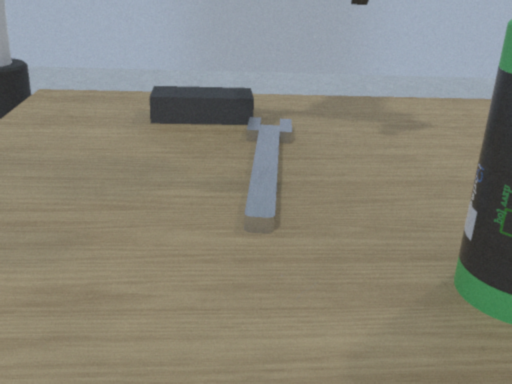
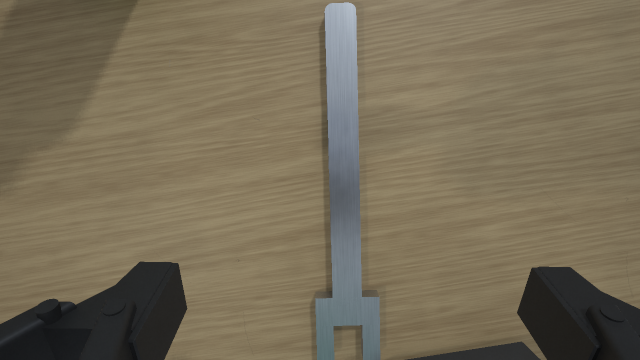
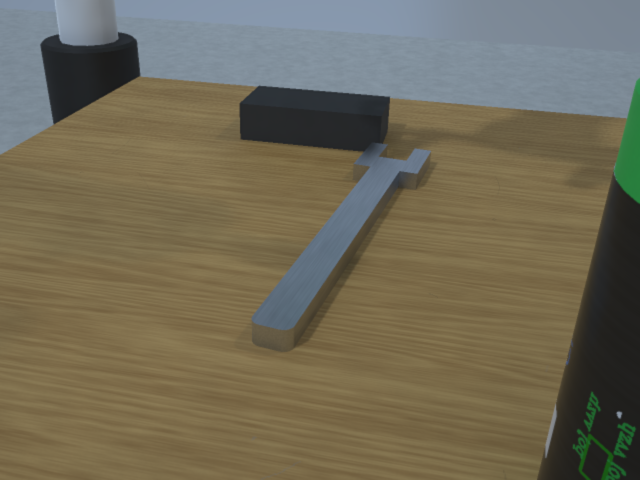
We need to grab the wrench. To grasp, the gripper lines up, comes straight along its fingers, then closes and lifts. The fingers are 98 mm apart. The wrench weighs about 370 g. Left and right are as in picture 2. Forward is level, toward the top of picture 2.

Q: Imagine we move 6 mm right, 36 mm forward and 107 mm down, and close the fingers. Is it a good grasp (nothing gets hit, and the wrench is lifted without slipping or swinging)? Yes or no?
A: No
